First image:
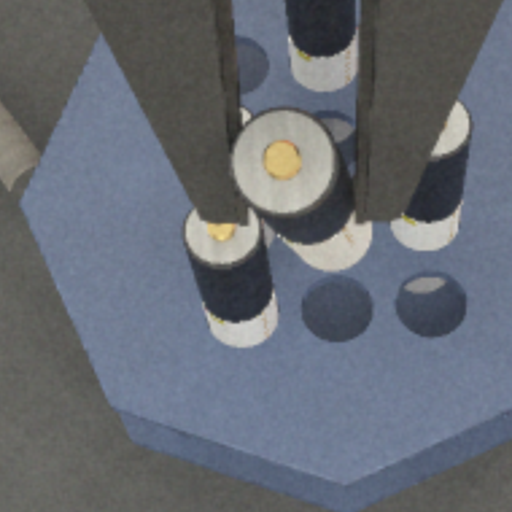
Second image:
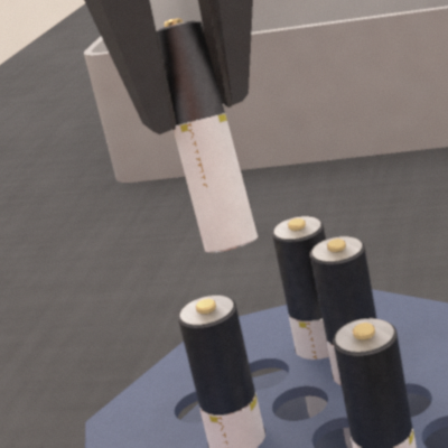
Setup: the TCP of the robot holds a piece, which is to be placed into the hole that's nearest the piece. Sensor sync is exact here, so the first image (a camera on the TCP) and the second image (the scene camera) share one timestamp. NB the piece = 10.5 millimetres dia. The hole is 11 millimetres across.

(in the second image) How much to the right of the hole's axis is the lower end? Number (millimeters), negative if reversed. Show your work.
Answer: Lower end at (232,245), hole at (262,373)
Gap along the axis ≈ 28.8 mm
Pushed straight in, it lands at (259,370)
Its miss has a component of 2.6 px left
Scale that way ≈ 4.95 px/mm
Offset = 2.6 / 4.95 = 0.5 mm
=> -0.5

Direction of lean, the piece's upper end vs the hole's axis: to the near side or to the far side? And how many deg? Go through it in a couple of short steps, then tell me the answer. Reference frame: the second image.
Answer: If it were straight, the piece would be seen about 64° from end-on
It's seen about 83° from end-on
Its upper end leans 83 - 64 = 19° to the far side, so its lower end points to the near side
=> 19 deg to the far side

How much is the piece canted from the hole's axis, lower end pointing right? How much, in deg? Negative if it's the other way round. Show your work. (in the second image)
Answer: Lower end at (232,245)
30 mm back along its center line: (192,96)
If it were straight, that would be at (200,102)
The difference has a component of 6.5 px left
At about 5.31 px/mm, that's 6.5 / 5.31 = 1.2 mm
Its upper end leans asin(1.2 / 30) = 2° that way, so its lower end points right
=> +2

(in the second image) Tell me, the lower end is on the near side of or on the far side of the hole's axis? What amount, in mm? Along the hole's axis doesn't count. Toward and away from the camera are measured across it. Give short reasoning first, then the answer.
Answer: The second image: lower end at (232,245), hole at (262,373)
The first image: lower end at (331,230), hole at (337,308)
Let g be the gap along the axis, d the offset away from the second image's camera, and s the offset to the right in the second image
s ≈ -0.5 mm
In the second image it looks 25.0 mm out along the axis: 0.84 g + 0.54 d = 25.0
In the first image it looks 10.0 mm out along the axis: 0.39 g - 0.84 d + 0.38 s = 10.0
Solving: g = 28.9 mm, d = 1.3 mm
=> 1.3 mm to the far side
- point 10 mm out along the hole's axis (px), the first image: (335,280)
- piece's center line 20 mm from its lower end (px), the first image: (313,204)
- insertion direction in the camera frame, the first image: [-0.03, 0.28, 0.96]
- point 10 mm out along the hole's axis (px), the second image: (253,331)
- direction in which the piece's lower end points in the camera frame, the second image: [0.25, 0.97, 0.03]
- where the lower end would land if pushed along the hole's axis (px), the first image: (337,317)
